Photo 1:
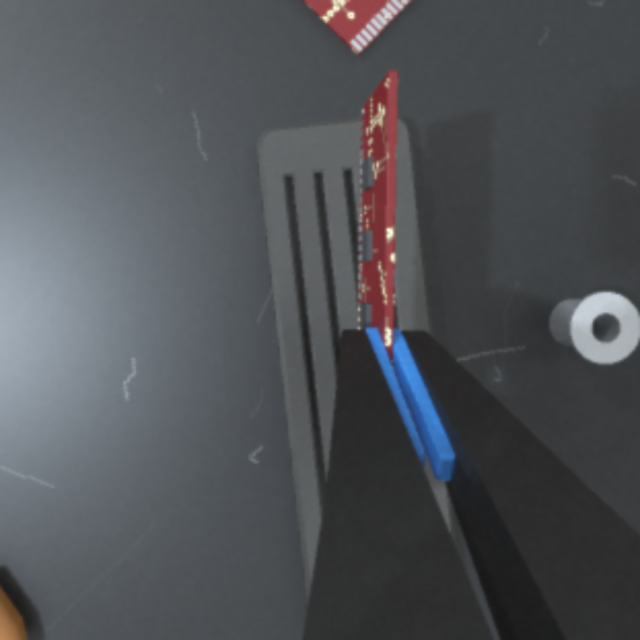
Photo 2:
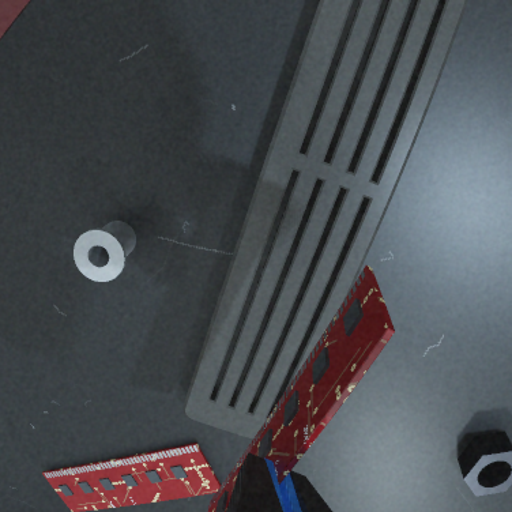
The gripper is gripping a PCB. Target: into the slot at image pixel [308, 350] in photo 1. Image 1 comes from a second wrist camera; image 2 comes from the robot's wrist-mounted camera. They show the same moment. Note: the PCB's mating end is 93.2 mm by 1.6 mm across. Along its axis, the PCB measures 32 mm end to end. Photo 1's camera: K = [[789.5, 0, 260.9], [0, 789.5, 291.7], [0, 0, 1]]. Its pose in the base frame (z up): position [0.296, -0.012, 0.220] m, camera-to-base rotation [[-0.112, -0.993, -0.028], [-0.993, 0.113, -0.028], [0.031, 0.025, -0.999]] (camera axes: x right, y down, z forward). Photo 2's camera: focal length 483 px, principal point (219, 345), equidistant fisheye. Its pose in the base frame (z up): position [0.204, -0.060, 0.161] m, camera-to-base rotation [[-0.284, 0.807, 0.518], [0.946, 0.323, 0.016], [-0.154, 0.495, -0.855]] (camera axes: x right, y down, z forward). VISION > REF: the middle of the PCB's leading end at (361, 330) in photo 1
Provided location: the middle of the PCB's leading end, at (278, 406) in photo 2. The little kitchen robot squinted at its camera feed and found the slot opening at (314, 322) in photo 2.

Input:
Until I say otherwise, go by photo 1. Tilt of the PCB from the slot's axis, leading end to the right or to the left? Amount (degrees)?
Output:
0°

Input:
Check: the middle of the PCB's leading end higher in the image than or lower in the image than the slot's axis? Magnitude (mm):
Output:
8.5 mm higher

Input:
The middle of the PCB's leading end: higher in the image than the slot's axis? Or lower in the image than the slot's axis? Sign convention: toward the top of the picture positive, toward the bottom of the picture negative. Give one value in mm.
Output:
8.5

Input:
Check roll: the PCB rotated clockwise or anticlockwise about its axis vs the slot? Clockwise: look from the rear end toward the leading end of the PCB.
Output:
Clockwise

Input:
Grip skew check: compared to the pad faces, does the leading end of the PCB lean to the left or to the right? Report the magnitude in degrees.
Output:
0°

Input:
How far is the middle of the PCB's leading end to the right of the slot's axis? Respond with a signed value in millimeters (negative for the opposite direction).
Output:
7.3

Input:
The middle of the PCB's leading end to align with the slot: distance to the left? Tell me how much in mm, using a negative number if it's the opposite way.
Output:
7.3
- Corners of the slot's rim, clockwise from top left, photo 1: (286, 183), (293, 182), (330, 515), (323, 516)
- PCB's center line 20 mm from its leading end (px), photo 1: (377, 337)
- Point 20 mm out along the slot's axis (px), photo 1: (316, 358)
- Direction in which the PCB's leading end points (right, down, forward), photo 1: [-0.02, -0.02, 1.00]
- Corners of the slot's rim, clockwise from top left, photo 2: (362, 202), (368, 205), (272, 417), (268, 415)
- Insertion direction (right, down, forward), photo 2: [0.15, -0.49, 0.86]
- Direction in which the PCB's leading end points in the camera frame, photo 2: [0.15, -0.50, 0.85]
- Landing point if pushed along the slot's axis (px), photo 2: (284, 332)
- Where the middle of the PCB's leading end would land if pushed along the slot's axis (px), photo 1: (335, 318)

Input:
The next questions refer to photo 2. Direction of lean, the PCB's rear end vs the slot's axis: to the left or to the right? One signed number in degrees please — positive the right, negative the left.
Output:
0
